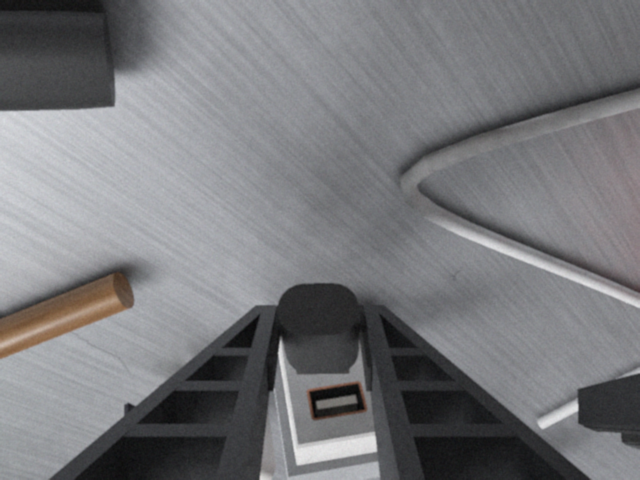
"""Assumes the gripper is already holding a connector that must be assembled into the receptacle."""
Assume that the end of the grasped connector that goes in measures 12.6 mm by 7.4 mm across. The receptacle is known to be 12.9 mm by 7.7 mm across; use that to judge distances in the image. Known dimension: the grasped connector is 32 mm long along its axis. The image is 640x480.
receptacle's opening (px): x=336, y=400
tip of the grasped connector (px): x=323, y=359
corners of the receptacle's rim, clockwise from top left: x=308, y=391, x=358, y=383, x=365, y=409, x=313, y=418
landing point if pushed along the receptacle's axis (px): x=323, y=388

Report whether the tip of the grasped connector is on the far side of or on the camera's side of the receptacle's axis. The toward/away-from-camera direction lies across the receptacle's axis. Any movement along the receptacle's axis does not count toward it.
far side

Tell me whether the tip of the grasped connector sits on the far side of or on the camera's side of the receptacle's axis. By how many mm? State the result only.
3.4 mm to the far side

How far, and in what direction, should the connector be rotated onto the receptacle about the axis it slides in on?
10 degrees counterclockwise

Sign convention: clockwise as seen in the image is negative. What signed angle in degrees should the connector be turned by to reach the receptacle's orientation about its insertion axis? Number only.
10

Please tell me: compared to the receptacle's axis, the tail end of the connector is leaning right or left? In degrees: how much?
1° left

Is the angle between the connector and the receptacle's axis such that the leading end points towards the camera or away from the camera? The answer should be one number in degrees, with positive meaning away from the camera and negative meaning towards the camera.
15
